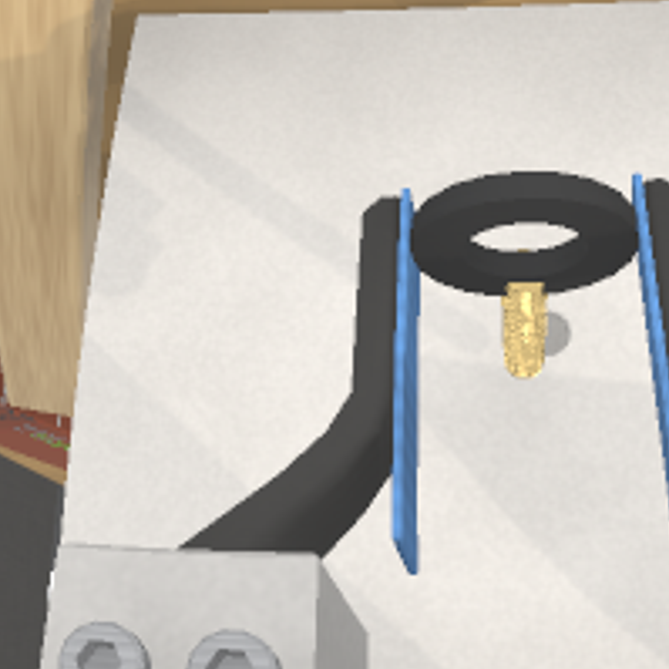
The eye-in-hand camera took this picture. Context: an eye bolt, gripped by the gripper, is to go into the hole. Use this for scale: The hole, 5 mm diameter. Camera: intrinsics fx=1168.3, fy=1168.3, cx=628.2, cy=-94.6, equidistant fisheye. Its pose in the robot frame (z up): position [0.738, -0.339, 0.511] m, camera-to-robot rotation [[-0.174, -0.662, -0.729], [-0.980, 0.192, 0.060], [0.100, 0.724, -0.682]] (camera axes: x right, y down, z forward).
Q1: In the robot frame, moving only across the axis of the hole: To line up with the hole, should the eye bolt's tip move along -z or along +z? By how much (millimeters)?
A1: -z, 4 mm
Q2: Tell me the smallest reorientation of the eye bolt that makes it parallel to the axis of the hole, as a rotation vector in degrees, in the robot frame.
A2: [0, 1, 1]
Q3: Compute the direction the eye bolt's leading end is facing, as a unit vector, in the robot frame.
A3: [-0.97, 0.25, -0.02]
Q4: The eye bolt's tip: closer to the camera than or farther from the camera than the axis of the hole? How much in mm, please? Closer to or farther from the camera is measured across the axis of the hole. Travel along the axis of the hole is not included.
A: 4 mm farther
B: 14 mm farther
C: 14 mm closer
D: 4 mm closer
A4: D
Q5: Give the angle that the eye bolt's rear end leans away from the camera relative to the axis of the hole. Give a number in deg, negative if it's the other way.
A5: -1
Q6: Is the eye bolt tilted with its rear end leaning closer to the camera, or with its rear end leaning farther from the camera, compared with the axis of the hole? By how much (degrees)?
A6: Closer, 1 degree
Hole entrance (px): (544, 332)
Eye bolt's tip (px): (524, 361)
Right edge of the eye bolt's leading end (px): (543, 361)
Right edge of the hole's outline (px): (569, 331)
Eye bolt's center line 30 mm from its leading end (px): (524, 226)
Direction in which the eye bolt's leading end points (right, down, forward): [-0.08, 0.68, 0.73]
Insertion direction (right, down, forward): [-0.06, 0.69, 0.72]
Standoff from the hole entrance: 2 mm
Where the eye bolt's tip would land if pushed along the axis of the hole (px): (524, 368)
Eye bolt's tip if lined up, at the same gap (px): (544, 324)
